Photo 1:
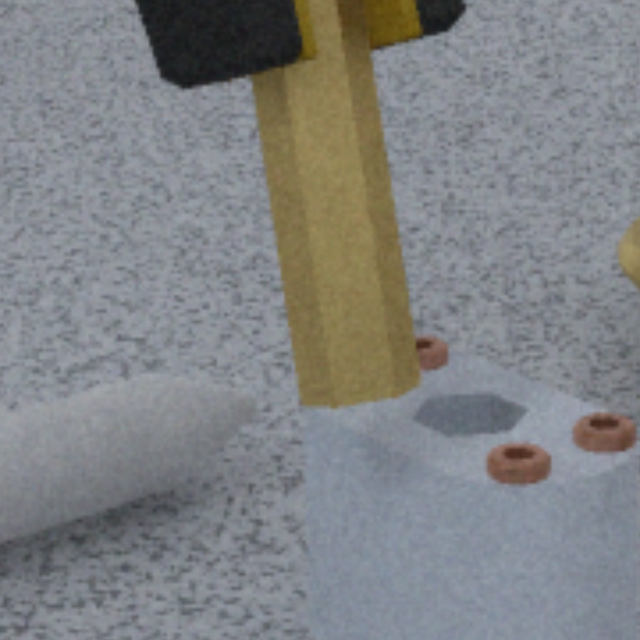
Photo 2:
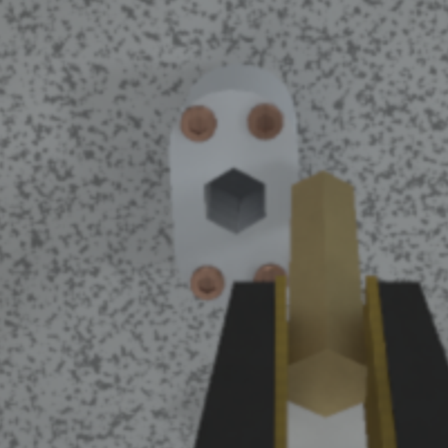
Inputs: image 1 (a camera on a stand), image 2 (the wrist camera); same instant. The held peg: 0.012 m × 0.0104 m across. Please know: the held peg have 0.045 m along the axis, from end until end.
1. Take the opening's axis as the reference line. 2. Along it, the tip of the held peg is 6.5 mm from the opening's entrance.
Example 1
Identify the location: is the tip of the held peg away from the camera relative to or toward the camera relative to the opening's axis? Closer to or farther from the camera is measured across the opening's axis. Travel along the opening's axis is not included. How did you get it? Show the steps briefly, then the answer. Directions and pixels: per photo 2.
Photo 2: tip at [322, 200], opening at [234, 201]
Photo 1: tip at [361, 395], opening at [469, 414]
Let g be the gap along the axis, d the offset away from photo 2's camera, and s the offset to the right in photo 2
s ≈ 15.0 mm
In photo 2 it looks -2.1 mm out along the axis: 0.3 g + 0.94 d - 0.13 s = -2.1
In photo 1 it looks 1.9 mm out along the axis: 0.93 g + 0.3 d - 0.23 s = 1.9
Solving: g = 6.5 mm, d = -2.2 mm
Answer: toward

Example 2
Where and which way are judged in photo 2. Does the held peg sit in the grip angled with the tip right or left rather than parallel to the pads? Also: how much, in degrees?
right, 1°

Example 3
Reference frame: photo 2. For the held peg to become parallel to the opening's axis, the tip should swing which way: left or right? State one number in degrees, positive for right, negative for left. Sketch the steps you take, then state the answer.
Tip at [322, 200]
30 mm back along its center line: [324, 312]
If it were straight, that would be at [330, 265]
The difference has a component of 4.5 px left
At about 7.07 px/mm, that's 4.5 / 7.07 = 0.6 mm
Its tail end leans asin(0.6 / 30) = 1° that way, so its tip points right
Answer: -1

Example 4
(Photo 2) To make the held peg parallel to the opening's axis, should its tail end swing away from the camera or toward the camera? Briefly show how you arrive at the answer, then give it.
If it were straight, the held peg would be seen about 18° from end-on
It's seen about 32° from end-on
Its tail end leans 32 - 18 = 14° away from the camera, so its tip points toward the camera
Answer: toward

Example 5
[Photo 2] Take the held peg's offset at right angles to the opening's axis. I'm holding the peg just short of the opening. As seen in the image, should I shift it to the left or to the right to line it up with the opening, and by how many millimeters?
To the left, 15.0 mm

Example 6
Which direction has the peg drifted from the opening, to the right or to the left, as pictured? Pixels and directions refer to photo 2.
It has drifted to the right.
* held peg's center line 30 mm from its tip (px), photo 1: [314, 90]
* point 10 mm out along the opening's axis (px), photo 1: [468, 320]
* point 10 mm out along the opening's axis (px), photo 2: [232, 219]
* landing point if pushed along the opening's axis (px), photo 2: [320, 189]
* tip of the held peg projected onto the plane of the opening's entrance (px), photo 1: [363, 458]

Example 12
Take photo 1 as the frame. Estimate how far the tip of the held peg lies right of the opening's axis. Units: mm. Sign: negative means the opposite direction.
-10.7

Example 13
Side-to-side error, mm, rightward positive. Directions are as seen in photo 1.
-10.7 mm

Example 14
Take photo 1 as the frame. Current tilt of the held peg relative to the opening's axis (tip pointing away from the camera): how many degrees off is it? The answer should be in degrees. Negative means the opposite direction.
-13

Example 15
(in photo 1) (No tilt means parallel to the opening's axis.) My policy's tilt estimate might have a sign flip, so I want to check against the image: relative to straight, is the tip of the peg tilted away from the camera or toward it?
The tip is tilted toward the camera.
